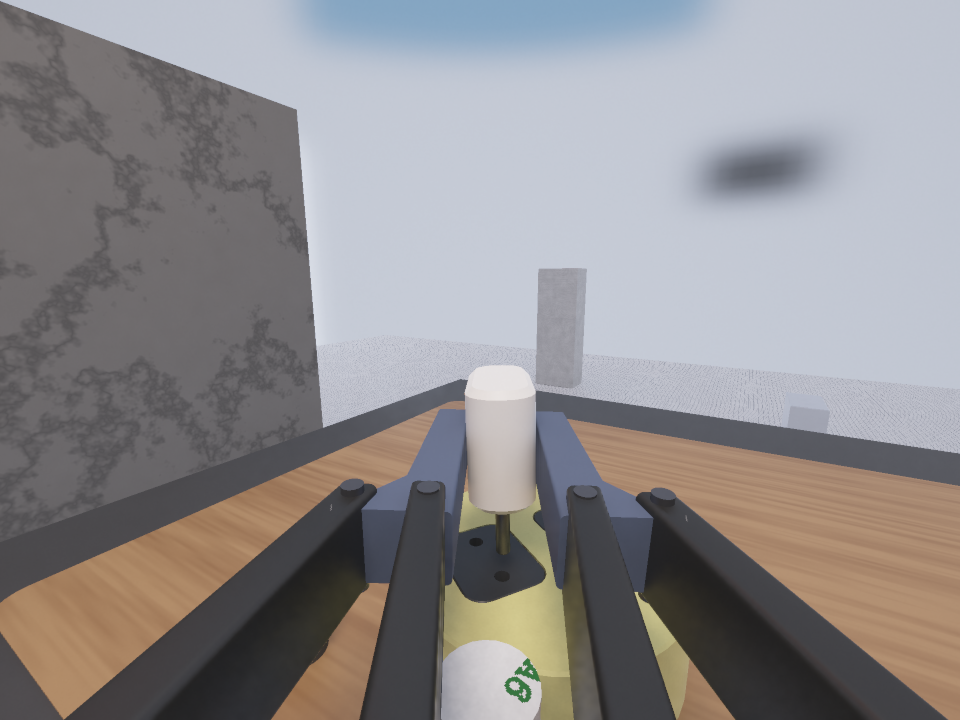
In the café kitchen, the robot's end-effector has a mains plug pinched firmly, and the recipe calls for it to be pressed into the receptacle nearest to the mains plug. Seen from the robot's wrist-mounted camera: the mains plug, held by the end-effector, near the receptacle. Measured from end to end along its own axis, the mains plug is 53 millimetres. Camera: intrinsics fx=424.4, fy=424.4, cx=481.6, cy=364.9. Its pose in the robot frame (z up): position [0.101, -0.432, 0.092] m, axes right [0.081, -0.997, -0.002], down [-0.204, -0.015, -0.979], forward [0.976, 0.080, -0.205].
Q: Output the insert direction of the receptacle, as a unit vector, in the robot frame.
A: [0.00, 0.00, -1.00]

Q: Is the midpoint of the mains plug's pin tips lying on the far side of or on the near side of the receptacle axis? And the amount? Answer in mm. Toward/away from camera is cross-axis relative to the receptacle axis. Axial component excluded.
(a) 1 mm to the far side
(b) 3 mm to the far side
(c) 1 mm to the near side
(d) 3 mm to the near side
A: b

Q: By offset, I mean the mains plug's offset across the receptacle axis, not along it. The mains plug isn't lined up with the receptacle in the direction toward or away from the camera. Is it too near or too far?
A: Too far

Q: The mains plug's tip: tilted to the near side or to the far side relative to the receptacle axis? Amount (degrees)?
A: 1 deg to the near side

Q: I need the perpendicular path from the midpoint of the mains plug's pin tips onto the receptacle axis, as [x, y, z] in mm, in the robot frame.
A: [-3.1, 4.5, 0.0]

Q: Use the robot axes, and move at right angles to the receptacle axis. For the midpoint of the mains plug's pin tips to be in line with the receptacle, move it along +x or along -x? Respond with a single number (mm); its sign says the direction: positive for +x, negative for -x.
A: -3

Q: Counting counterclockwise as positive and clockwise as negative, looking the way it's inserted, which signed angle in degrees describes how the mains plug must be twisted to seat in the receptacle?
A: 27°

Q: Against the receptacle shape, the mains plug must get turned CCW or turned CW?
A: CCW

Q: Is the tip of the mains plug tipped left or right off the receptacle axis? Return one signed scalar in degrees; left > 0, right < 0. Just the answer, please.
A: -1

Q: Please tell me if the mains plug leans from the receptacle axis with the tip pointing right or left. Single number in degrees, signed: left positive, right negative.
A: -1

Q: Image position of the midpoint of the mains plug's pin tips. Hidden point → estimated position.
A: [502, 533]

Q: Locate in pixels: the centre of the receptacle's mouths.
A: [488, 558]

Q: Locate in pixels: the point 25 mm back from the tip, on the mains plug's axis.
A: [501, 462]

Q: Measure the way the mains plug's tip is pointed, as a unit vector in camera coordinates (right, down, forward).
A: [0.03, 0.98, 0.18]

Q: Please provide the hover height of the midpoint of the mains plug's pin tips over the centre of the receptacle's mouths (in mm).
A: 7

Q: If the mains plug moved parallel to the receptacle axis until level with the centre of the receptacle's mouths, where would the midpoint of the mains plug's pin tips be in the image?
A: [502, 552]
